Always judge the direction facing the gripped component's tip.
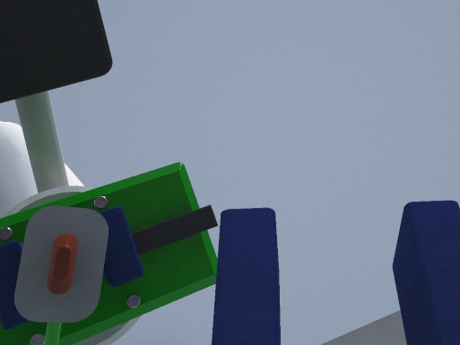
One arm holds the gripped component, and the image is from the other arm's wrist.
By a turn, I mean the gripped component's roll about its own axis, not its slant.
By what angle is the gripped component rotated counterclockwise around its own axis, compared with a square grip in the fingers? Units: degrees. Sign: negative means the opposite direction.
-25

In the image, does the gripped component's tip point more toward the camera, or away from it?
toward
